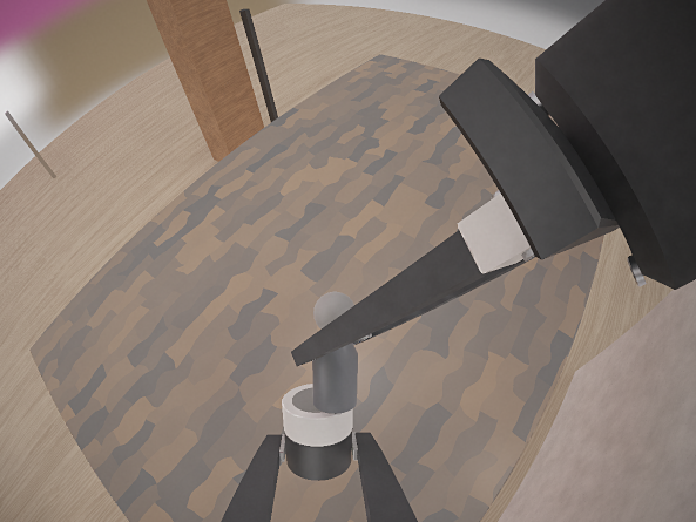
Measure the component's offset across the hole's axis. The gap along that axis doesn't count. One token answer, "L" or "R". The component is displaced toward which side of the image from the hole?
R
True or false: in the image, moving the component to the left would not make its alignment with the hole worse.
True
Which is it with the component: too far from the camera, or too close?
Too close to the camera, 4.1 mm.
